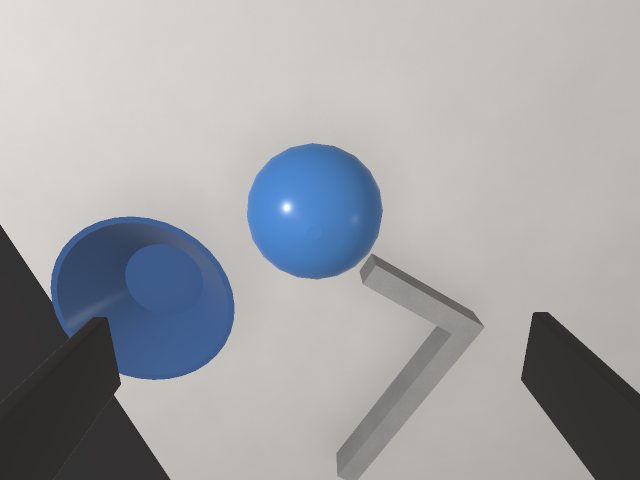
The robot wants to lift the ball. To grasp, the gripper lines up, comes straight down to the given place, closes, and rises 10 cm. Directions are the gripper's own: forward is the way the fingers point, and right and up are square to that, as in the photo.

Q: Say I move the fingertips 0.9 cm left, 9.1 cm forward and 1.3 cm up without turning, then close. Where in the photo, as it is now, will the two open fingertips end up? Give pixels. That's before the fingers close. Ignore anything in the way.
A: (187, 211) and (413, 208)

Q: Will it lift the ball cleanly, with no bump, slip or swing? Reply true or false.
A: false

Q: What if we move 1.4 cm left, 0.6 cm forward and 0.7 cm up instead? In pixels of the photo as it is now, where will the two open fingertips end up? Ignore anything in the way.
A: (71, 313) and (465, 309)

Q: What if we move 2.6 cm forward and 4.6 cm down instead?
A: (174, 418) and (468, 415)
